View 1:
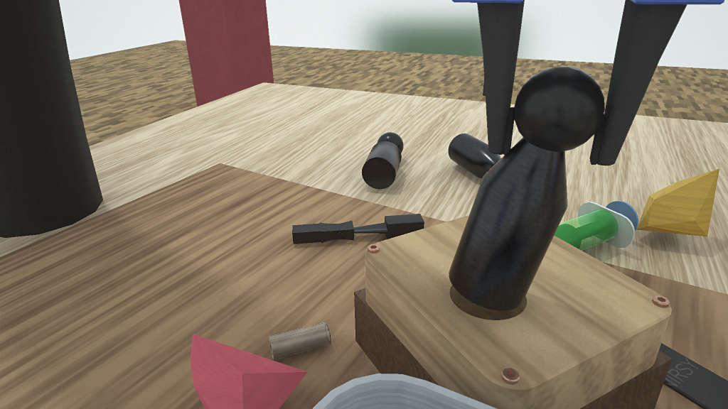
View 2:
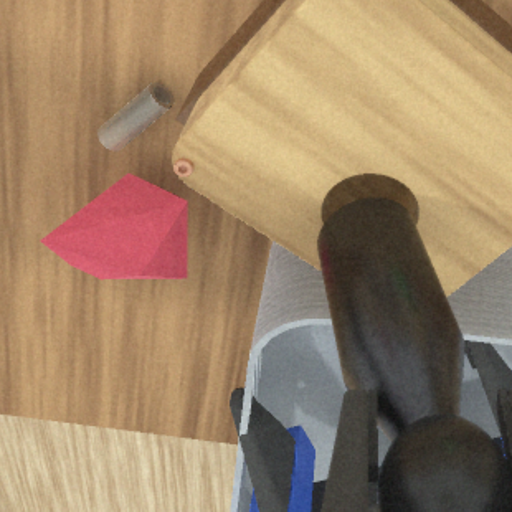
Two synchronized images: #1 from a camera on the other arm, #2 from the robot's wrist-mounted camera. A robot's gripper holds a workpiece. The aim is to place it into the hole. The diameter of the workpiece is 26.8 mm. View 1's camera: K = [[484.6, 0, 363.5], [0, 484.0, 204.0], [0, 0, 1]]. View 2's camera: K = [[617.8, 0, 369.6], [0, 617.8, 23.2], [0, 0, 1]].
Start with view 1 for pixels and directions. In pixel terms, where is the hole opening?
[487, 295]
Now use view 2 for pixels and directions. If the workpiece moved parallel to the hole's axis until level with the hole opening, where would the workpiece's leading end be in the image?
[366, 221]
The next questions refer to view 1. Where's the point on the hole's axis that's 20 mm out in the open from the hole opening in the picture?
[493, 248]
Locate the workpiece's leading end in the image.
[485, 284]
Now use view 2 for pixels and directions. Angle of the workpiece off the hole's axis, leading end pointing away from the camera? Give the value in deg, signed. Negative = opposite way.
1
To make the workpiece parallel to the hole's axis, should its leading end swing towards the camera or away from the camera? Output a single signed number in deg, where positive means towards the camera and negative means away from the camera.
1
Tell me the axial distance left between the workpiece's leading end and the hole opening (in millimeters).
6.2 mm
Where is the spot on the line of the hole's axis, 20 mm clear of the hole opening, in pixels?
[370, 269]
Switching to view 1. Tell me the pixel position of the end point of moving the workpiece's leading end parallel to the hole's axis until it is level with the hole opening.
[483, 299]
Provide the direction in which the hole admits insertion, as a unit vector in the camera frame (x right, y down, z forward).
[0.02, 0.89, 0.45]
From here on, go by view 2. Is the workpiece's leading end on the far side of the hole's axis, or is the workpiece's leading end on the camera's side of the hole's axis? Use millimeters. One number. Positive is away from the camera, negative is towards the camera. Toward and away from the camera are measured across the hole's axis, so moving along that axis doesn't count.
2.6
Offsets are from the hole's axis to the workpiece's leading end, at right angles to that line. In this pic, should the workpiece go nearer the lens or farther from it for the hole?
Nearer
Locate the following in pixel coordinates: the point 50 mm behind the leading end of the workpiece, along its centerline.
[421, 414]
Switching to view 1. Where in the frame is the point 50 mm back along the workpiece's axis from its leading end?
[538, 156]
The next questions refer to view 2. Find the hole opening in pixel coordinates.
[370, 213]
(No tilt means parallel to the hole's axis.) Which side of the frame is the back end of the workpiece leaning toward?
Right
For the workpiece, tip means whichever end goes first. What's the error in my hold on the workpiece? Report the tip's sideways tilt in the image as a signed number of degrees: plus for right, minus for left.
-13°
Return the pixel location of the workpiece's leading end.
[366, 237]
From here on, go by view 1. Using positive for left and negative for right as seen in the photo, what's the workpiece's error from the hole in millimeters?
+1.1 mm
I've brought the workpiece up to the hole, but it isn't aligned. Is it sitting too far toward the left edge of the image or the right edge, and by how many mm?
The left edge, 1.1 mm
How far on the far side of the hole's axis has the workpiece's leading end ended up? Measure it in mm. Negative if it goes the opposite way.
-2.6
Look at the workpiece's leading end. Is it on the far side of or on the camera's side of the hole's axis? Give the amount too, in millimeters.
Camera's side, 2.6 mm
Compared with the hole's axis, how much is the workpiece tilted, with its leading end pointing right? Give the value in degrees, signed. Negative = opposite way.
-13
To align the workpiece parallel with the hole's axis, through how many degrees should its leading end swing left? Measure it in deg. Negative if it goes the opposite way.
-13
